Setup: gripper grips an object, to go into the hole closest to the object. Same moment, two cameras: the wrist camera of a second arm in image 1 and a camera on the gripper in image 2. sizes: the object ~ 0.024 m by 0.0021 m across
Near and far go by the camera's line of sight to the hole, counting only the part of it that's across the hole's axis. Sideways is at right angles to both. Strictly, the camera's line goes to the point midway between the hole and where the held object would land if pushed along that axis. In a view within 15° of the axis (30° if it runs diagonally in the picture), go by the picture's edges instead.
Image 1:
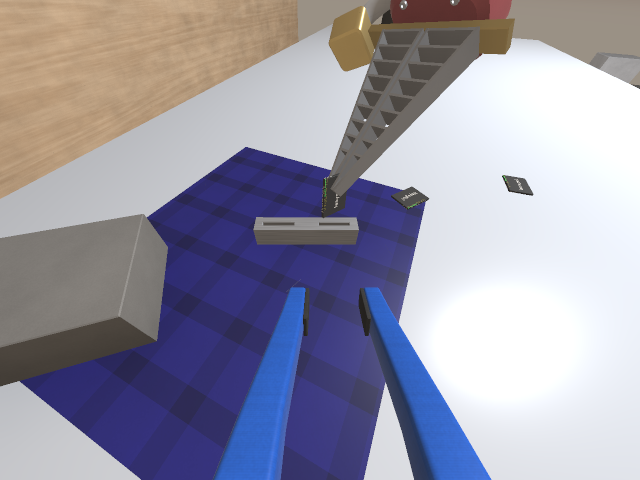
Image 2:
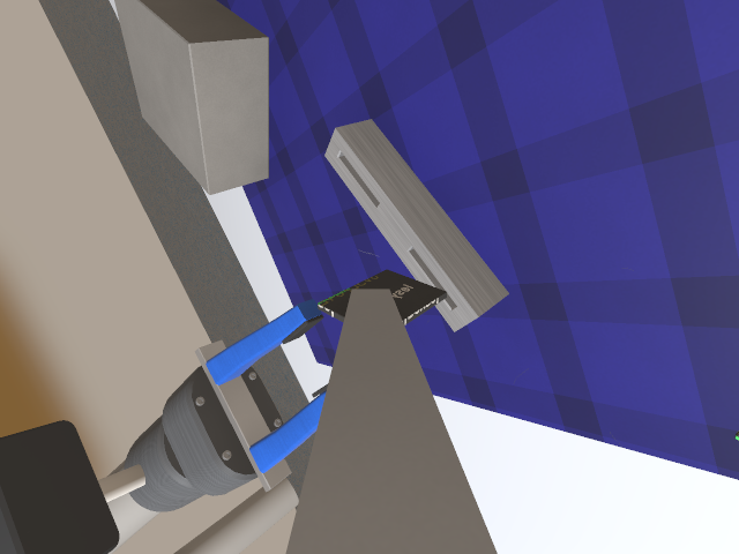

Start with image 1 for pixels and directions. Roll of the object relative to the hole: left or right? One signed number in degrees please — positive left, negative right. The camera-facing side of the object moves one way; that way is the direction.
-39

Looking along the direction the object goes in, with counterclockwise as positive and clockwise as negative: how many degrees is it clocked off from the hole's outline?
39°

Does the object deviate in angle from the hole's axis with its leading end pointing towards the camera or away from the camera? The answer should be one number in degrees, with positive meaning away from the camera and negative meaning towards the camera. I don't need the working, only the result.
-9

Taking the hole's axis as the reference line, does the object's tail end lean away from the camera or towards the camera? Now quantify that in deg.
9° away

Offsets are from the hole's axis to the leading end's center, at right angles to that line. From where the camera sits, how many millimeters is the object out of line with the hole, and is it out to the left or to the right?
1.4 mm, to the left

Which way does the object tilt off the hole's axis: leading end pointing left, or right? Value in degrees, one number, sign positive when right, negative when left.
+1

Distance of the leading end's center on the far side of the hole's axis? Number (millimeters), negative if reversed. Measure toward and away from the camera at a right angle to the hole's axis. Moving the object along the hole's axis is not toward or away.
+3.0

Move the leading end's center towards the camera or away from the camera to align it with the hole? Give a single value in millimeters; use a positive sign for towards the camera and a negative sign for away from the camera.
+3.0

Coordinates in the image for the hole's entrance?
(334,223)

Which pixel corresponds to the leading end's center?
(333,212)

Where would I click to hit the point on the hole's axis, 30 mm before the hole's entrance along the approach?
(337,194)

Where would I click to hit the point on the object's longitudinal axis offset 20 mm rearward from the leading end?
(335,189)

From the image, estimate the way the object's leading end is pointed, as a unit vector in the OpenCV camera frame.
[-0.04, 0.77, 0.63]

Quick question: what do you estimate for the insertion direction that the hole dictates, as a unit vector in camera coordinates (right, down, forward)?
[-0.03, 0.66, 0.75]

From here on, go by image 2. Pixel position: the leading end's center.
(415,282)

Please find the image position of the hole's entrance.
(431,278)

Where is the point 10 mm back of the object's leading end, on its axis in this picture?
(396,293)

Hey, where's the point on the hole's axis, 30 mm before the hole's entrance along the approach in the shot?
(366,317)

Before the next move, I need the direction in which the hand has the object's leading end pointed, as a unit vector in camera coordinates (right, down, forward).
[0.68, -0.31, 0.67]

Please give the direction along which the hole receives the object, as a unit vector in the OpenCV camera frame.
[0.75, -0.38, 0.54]

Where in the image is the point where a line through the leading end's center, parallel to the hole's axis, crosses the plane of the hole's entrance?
(433,271)

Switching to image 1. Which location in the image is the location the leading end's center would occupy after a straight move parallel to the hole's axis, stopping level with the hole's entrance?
(332,220)
